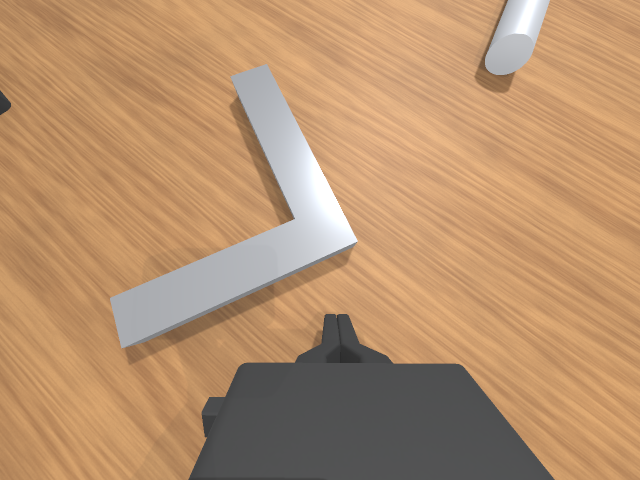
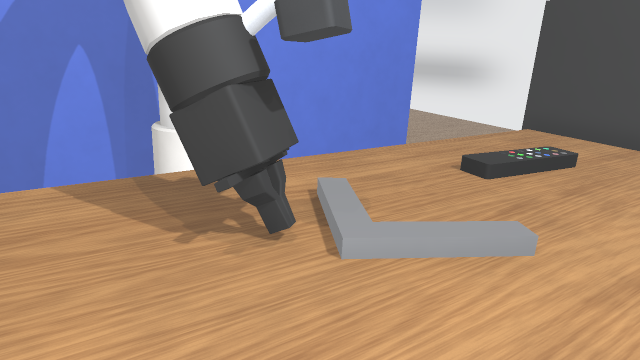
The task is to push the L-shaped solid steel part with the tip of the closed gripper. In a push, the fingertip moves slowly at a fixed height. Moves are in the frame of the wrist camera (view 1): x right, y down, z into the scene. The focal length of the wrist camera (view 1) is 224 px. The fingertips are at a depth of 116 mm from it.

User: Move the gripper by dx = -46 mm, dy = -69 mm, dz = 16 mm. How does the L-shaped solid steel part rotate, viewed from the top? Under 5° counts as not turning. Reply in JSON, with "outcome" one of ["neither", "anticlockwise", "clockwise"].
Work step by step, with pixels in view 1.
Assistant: The push goes from [336, 328] to [256, 201].
In view 1, it goes mostly up.
The center of mass is at [262, 206].
The push's line passes through the center of mass.
Pushing up, through the center of mass, slides it with almost no turn.
Answer: {"outcome": "neither"}

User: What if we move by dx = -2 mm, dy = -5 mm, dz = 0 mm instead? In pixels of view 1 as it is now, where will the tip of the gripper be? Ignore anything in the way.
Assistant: [332, 318]
